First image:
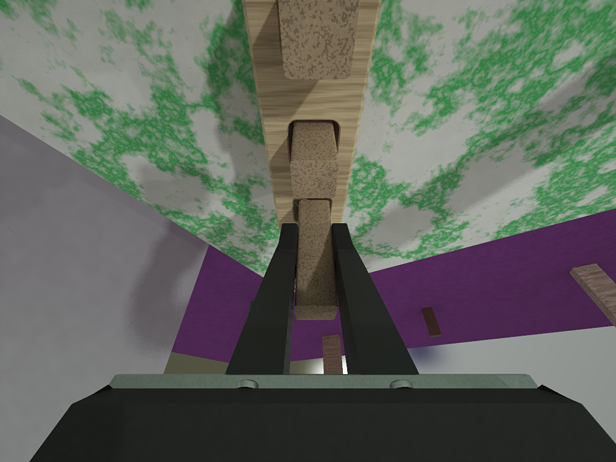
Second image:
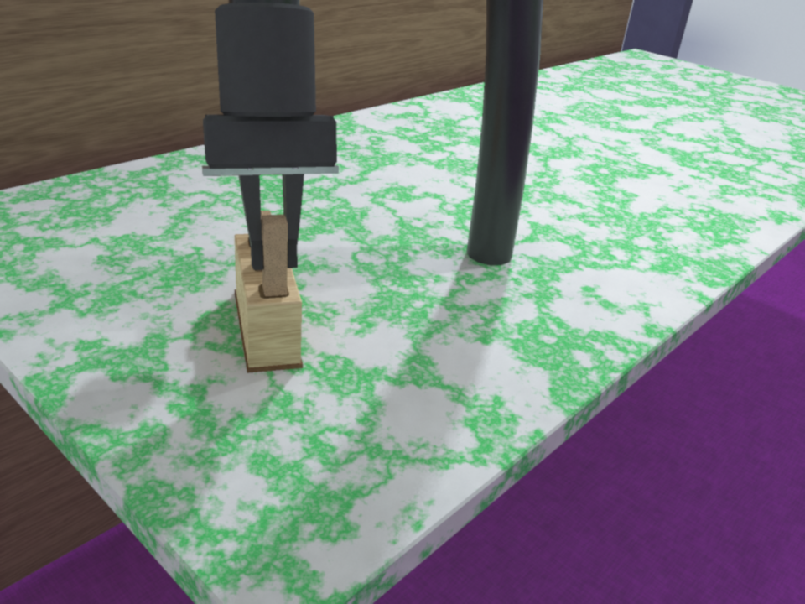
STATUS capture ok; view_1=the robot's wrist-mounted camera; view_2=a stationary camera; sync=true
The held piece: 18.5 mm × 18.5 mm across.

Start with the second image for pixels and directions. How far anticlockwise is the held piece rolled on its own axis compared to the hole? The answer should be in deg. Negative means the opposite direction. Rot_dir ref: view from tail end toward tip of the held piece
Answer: 0

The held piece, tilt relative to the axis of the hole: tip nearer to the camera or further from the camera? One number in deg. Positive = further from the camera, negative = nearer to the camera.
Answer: 0
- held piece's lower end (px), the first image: (313, 210)
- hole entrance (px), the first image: (311, 210)
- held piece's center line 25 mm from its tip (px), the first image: (314, 242)
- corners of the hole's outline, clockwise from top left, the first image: (292, 196), (331, 196), (329, 222), (294, 222)
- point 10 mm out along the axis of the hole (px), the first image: (312, 222)
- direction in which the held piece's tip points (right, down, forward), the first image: [0.00, -0.77, 0.64]
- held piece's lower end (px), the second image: (274, 289)
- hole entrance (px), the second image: (273, 290)
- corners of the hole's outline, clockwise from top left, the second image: (257, 283), (285, 282), (289, 296), (260, 298)
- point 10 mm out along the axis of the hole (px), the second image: (273, 279)
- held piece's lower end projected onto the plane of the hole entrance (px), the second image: (274, 290)
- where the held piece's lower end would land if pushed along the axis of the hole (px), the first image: (313, 210)
